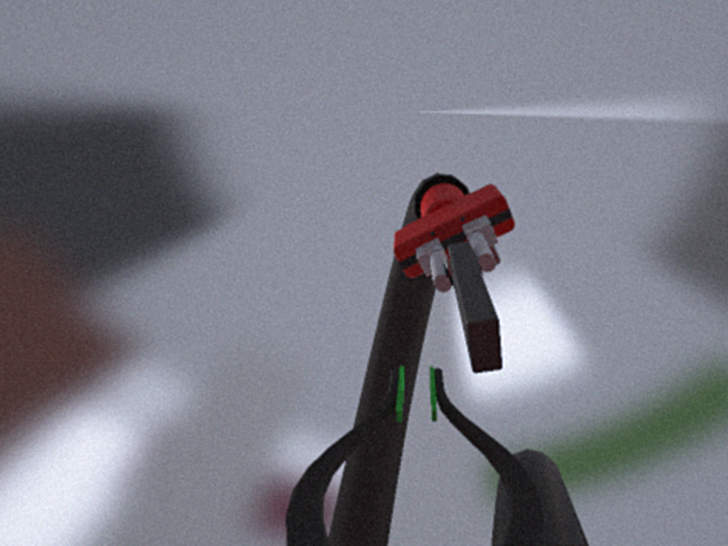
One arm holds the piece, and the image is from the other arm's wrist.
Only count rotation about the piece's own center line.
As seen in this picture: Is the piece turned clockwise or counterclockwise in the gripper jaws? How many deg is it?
clockwise, 18°
